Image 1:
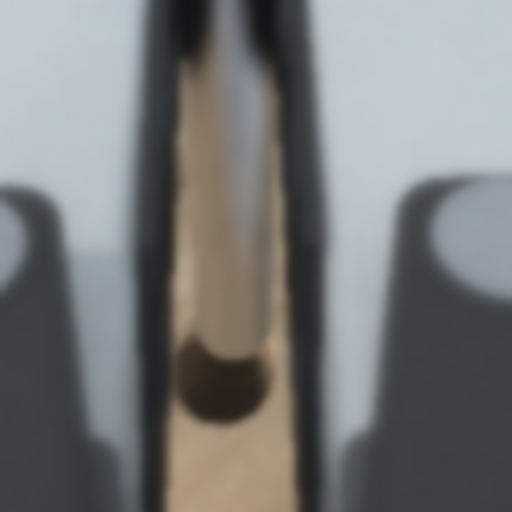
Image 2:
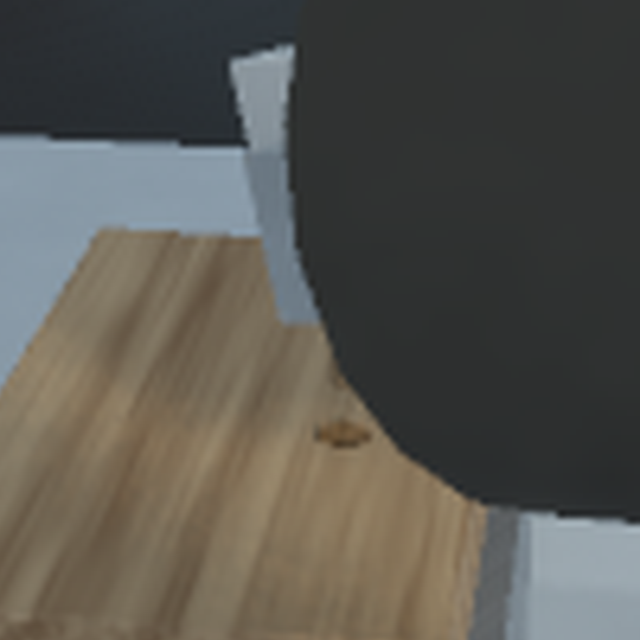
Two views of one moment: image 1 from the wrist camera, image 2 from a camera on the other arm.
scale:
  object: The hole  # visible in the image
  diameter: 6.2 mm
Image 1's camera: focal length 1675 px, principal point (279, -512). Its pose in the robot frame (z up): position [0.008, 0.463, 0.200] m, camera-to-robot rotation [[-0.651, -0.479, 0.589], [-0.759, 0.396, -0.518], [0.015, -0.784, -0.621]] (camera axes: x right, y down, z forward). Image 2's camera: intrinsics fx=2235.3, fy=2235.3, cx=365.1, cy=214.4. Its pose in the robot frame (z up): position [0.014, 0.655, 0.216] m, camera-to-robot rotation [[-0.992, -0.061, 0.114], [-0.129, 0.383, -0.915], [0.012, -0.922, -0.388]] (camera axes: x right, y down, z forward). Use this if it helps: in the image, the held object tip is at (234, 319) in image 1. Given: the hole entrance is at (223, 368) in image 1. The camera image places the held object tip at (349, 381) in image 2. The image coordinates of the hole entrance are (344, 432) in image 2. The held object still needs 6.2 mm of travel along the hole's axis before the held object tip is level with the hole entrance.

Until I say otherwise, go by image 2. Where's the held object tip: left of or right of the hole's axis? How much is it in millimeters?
0 mm
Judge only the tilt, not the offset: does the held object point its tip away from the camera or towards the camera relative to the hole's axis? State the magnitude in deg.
Hard to tell from this view: somewhere between 24° towards and 9° away. A closer look or another angle would help.
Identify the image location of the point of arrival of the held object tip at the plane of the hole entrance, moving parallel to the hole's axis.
(348, 430)
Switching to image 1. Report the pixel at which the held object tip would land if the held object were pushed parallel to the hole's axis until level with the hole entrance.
(234, 368)
